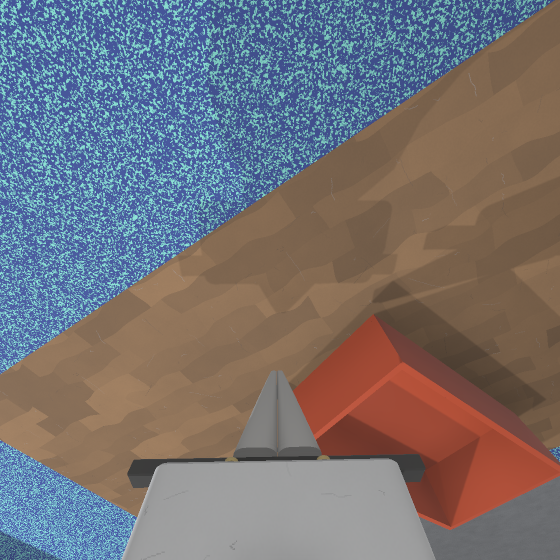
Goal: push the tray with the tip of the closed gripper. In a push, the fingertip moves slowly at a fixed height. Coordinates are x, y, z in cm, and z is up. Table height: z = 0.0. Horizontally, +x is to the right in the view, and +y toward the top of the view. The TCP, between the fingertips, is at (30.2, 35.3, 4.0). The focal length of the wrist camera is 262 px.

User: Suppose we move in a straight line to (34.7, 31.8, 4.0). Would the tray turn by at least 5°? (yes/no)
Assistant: no
